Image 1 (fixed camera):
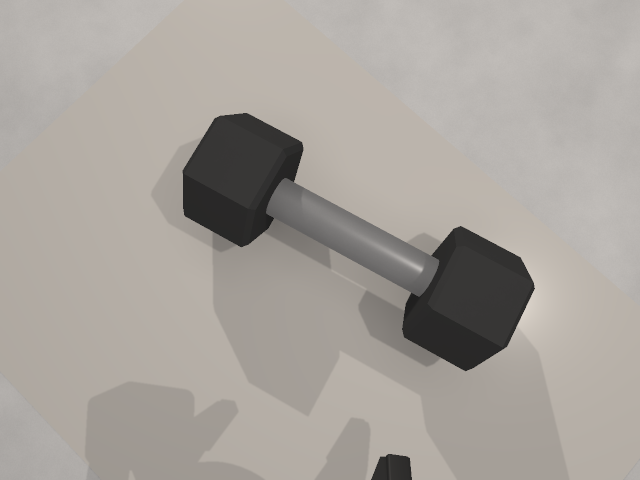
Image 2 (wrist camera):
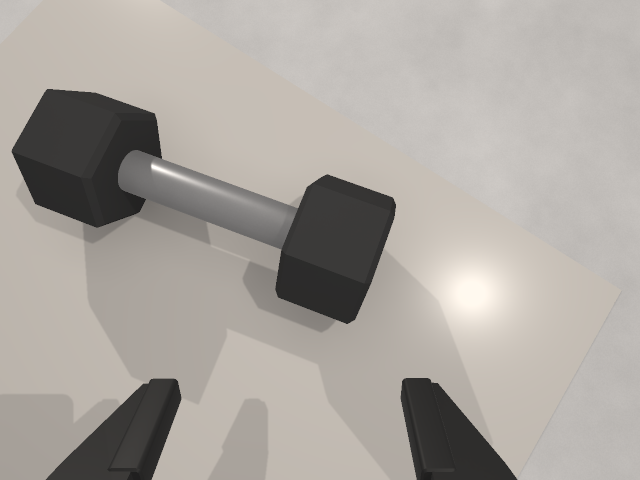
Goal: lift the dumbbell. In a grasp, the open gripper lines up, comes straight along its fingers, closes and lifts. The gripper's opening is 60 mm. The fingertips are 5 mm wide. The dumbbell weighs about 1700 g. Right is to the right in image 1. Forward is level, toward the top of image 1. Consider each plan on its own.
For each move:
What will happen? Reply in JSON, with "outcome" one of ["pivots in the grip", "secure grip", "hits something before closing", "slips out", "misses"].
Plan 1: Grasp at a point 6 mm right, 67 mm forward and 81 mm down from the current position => {"outcome": "hits something before closing"}
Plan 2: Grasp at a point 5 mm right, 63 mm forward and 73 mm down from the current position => {"outcome": "hits something before closing"}
